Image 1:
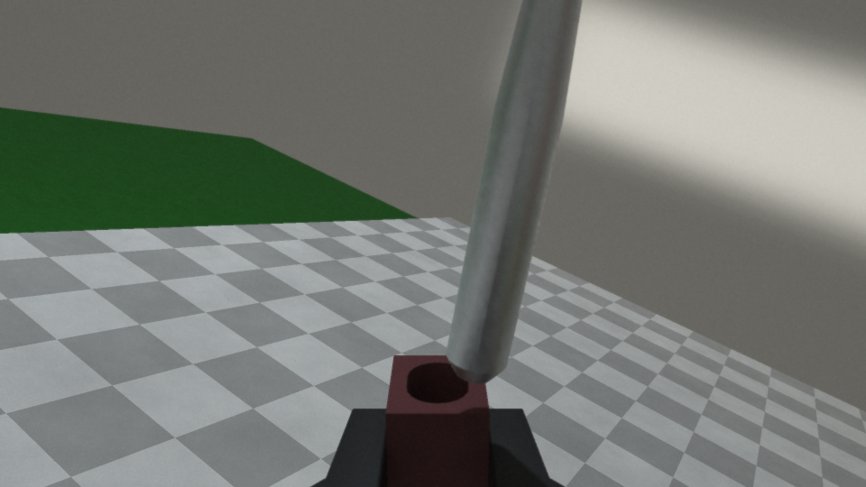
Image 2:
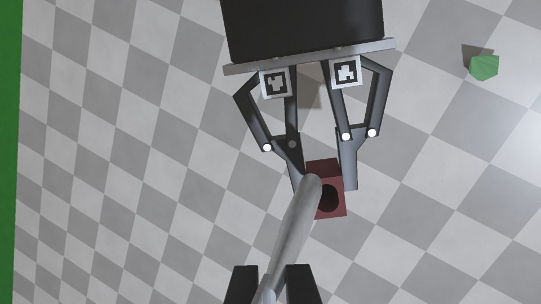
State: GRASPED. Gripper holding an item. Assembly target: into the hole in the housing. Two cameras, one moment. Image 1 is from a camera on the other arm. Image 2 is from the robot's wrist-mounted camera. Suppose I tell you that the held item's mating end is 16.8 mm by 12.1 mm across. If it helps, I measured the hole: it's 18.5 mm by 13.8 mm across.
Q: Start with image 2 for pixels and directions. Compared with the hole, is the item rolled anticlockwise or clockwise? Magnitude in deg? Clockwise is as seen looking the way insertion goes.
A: 8° clockwise
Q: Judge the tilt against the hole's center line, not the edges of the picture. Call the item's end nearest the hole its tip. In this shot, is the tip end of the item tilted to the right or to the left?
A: It's tilted to the right.
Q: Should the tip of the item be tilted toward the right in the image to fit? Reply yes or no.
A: no
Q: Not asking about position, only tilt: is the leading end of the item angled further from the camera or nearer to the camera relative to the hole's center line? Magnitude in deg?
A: 0°
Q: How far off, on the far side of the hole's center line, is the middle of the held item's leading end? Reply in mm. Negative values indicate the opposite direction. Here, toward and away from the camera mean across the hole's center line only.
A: -13.4
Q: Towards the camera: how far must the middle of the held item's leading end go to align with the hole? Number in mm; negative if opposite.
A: -13.4
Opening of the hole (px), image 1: [437, 381]
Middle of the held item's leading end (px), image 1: [473, 370]
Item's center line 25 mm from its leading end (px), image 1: [498, 253]
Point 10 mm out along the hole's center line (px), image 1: [437, 341]
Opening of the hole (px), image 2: [326, 198]
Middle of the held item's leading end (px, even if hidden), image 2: [312, 184]
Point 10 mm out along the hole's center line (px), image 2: [327, 205]
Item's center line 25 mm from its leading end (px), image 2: [305, 202]
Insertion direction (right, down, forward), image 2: [0.07, -0.28, 0.96]
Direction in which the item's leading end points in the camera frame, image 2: [0.23, -0.29, 0.93]
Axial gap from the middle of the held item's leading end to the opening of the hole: 10.0 mm
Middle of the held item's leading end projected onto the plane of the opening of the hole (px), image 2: [311, 178]
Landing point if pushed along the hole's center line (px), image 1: [473, 414]
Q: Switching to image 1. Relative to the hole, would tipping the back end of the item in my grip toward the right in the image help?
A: No
